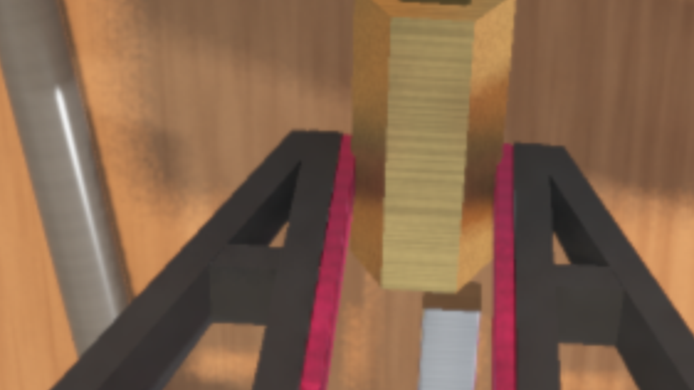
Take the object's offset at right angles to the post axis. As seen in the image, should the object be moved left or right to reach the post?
Right
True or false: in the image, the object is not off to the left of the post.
False
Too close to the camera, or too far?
Too close.
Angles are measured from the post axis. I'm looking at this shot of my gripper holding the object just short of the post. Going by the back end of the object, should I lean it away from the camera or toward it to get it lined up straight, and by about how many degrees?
Away from the camera, 5°
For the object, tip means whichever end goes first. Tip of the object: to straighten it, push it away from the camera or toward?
Toward
